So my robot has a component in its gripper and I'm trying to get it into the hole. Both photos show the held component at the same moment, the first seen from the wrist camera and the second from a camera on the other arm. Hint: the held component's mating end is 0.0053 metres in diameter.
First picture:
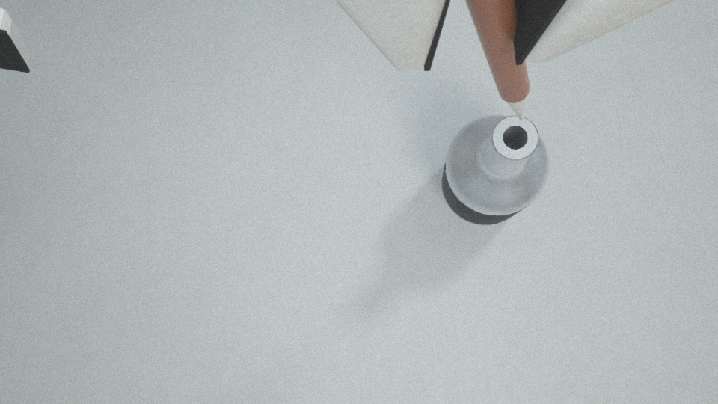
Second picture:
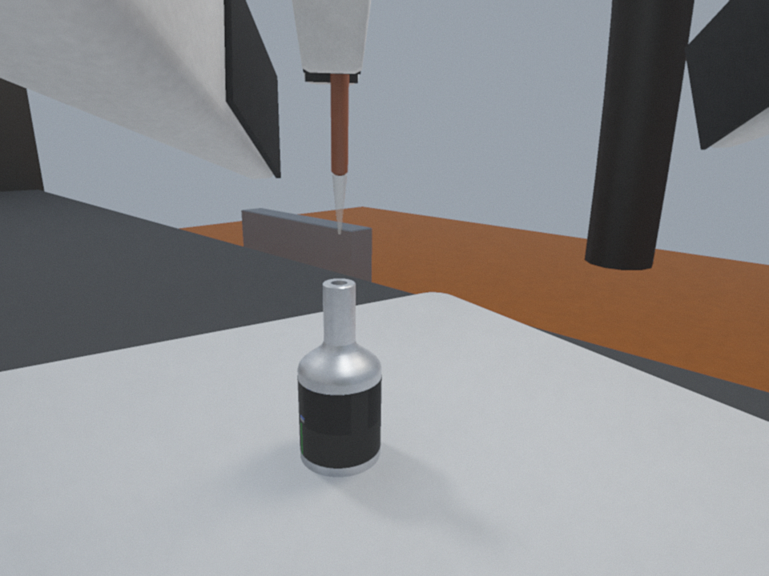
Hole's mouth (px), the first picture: (515, 137)
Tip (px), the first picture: (522, 118)
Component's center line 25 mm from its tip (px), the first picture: (513, 85)
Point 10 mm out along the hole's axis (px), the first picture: (522, 127)
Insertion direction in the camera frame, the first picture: [0.11, 0.13, 0.98]
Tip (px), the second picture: (339, 233)
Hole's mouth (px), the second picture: (339, 282)
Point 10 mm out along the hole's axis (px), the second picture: (338, 257)
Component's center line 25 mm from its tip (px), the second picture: (339, 166)
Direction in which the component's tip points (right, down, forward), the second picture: [-0.05, 0.86, 0.51]
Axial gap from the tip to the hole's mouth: 19 mm
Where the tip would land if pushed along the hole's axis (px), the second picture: (339, 283)
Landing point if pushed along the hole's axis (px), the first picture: (509, 139)
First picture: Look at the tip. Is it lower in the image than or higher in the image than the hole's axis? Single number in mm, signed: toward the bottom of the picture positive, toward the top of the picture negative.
0
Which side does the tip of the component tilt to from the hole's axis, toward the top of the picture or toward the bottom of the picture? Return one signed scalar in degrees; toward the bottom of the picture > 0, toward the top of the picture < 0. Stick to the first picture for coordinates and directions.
-1.0
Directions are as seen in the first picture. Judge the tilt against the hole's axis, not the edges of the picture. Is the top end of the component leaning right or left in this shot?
Left.
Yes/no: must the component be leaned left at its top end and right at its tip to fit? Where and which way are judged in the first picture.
no
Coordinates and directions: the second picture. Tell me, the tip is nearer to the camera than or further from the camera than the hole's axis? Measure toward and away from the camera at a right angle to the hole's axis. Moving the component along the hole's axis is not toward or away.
Nearer
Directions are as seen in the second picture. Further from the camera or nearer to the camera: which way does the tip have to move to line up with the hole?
Further
